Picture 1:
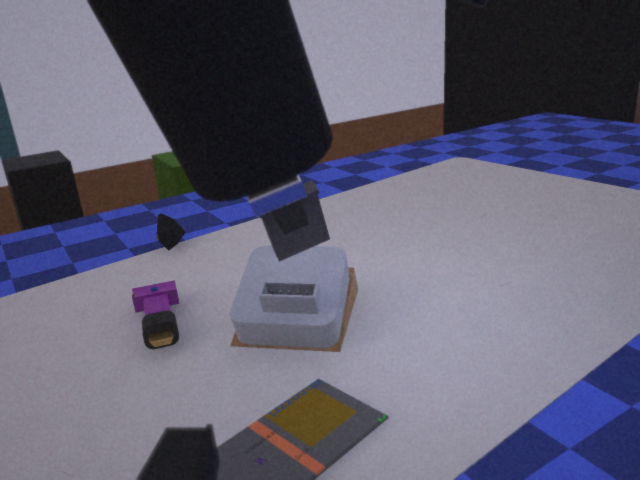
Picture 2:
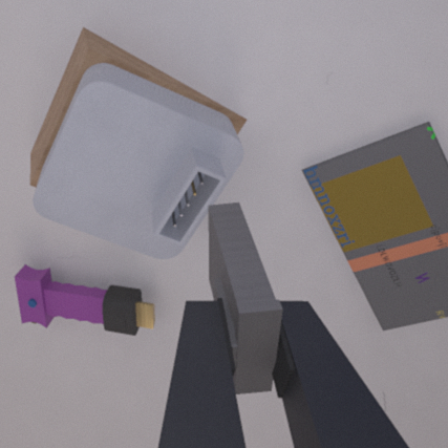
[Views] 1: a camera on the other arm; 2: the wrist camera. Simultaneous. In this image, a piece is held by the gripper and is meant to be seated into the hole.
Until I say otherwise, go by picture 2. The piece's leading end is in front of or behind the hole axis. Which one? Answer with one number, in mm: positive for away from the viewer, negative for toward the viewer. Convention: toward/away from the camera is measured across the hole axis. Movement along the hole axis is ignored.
-8
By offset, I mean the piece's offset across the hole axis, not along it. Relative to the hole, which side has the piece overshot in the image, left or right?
Right
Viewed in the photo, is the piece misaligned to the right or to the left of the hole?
Right
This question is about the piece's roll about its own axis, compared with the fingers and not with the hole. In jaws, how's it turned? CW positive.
-6°
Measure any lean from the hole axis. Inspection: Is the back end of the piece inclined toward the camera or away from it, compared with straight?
The back end is inclined 6° away from the camera.
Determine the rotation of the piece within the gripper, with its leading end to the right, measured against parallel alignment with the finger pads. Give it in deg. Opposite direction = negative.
-2
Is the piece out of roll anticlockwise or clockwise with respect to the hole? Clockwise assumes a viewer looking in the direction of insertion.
Anticlockwise
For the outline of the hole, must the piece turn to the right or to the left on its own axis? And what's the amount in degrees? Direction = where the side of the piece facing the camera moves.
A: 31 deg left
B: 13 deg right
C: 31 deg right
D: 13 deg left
C
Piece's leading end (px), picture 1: (302, 246)
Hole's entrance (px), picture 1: (288, 289)
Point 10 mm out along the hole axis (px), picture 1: (284, 273)
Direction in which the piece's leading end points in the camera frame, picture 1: [0.20, 0.69, 0.70]
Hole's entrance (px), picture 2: (188, 208)
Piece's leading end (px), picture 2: (222, 241)
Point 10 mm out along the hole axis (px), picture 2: (193, 229)
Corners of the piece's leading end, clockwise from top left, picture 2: (208, 204), (238, 201), (235, 275), (208, 277)
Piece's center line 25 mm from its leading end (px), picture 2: (251, 338)
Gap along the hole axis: 27 mm
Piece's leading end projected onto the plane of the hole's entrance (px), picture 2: (205, 180)
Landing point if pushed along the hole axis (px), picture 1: (310, 289)
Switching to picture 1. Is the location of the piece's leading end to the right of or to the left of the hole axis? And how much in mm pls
Right, 10 mm
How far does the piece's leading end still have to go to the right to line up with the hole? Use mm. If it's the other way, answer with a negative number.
-10
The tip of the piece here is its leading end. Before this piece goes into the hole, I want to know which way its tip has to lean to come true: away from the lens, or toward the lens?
Toward the lens
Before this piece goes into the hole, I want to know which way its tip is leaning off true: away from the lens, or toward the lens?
Away from the lens
